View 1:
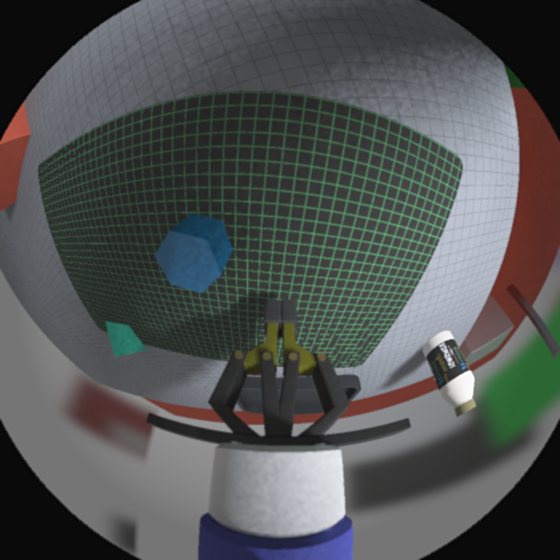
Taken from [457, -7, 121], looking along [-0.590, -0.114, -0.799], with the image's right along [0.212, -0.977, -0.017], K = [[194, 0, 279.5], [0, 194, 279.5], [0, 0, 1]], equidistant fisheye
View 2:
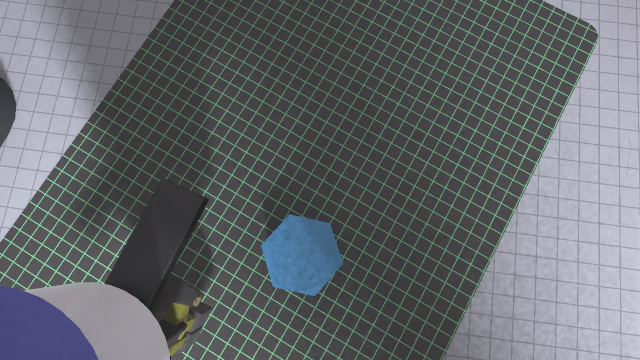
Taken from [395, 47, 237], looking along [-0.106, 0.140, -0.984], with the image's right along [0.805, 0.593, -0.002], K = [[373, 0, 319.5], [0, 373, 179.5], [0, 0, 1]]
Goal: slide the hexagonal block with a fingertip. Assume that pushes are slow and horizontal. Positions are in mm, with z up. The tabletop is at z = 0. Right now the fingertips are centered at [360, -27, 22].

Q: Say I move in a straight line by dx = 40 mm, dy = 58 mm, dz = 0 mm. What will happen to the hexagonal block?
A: It slides, and turns counterclockwise by about 50° (seen from above).

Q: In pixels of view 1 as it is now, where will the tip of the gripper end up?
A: [201, 244]

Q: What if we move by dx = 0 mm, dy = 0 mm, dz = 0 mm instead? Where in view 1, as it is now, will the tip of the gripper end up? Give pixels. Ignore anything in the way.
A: [280, 308]
